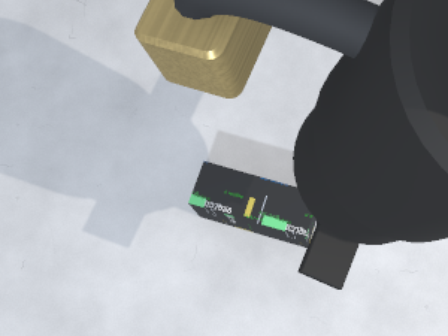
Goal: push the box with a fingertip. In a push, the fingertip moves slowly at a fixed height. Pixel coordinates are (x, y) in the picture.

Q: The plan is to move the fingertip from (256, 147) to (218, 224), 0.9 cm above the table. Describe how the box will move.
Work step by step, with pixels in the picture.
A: In the picture, it goes mostly down.
The center of mass is at (257, 205). Projected to the push's height, it's at (258, 209).
The push's line passes left of the center of mass.
Pushing down, left of the center of mass, turns it counterclockwise.
Answer: It slides, and turns counterclockwise by about 60° (seen from above).
